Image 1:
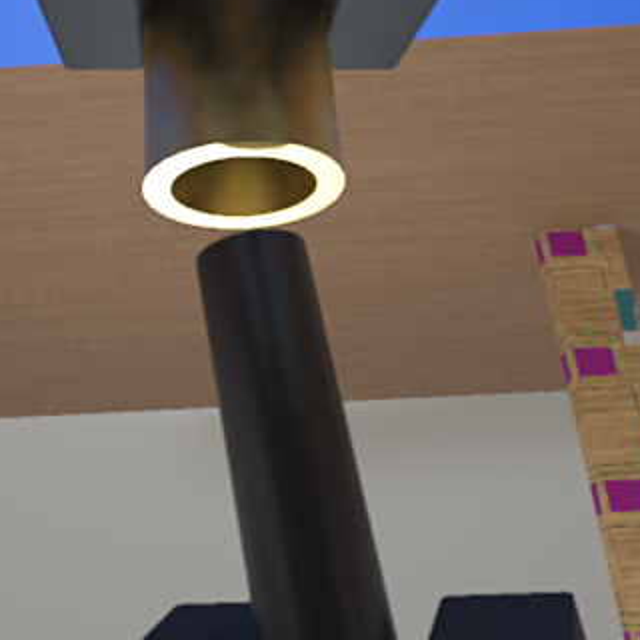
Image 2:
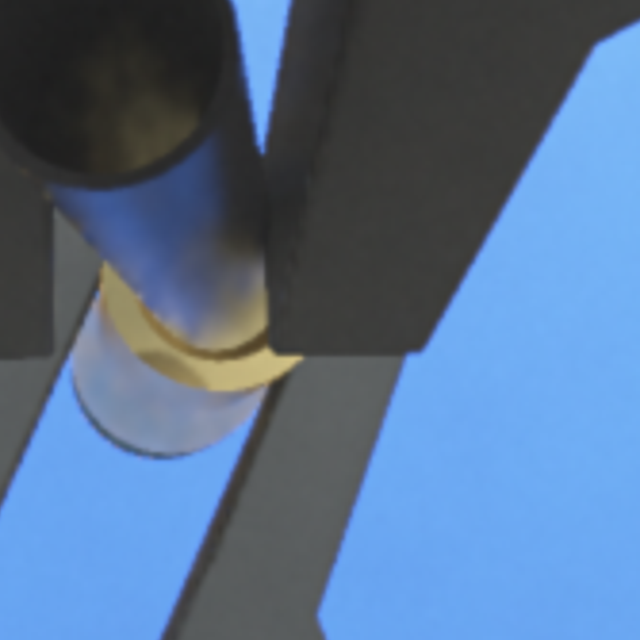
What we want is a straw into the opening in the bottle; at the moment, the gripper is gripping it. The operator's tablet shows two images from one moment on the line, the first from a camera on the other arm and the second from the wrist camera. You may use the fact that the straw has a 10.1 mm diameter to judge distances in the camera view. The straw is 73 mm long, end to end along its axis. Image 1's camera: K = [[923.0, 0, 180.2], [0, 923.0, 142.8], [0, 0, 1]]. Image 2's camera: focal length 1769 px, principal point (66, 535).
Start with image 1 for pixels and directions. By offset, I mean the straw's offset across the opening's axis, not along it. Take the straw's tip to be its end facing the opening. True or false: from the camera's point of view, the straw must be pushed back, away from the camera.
True
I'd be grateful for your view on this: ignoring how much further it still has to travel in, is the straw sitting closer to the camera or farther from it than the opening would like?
closer
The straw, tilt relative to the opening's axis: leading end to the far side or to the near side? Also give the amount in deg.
Far side, 3°
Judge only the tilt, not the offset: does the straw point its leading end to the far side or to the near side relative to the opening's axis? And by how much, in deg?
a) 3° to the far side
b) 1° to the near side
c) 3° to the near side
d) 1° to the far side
a
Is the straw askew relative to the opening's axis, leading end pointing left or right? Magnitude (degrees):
Left, 7°
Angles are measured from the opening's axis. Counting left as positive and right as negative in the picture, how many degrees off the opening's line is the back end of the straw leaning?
-7°
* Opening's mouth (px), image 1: (243, 188)
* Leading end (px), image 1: (250, 254)
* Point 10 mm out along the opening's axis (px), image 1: (248, 288)
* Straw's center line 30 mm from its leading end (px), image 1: (323, 626)
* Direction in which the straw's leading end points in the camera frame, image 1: [-0.14, -0.84, 0.52]
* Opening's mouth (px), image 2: (220, 273)
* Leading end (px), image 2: (215, 284)
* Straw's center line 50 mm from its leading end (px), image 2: (157, 165)
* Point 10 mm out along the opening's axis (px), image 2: (231, 254)
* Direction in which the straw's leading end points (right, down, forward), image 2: [0.14, -0.02, 0.99]
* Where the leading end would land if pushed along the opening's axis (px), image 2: (207, 296)
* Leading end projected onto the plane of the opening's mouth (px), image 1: (246, 178)
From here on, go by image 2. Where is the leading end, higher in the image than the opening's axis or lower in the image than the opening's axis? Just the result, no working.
Lower
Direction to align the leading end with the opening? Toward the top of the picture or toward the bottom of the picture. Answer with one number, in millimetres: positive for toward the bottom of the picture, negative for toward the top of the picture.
-1.9
